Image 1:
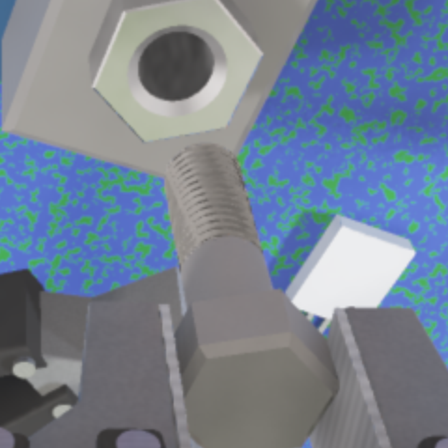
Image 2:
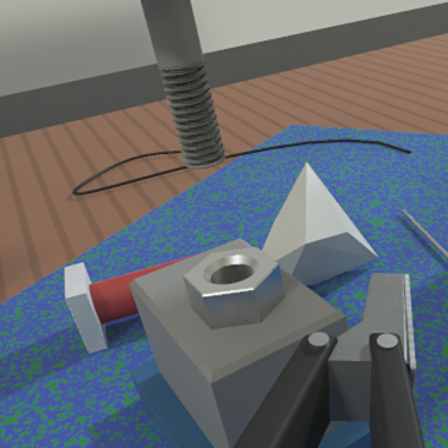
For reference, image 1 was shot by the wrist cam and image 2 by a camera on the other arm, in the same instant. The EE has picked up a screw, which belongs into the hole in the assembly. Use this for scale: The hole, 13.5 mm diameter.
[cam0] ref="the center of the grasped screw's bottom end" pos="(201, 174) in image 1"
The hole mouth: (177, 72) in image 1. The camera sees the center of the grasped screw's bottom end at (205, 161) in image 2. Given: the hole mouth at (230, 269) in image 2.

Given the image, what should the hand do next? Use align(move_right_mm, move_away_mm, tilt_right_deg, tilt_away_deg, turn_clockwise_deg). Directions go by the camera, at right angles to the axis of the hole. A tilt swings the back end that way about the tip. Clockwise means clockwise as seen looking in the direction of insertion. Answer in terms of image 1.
align(0.1, -0.2, 1, 0, 0)
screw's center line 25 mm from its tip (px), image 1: (222, 265)
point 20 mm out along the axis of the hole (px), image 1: (190, 126)
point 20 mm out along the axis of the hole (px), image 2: (217, 211)
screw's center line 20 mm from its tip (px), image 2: (187, 88)
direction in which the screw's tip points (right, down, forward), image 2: [0.11, 0.83, 0.55]
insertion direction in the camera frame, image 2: [0.10, 0.83, 0.55]
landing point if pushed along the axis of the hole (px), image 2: (231, 269)
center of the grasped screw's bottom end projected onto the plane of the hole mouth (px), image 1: (177, 73)
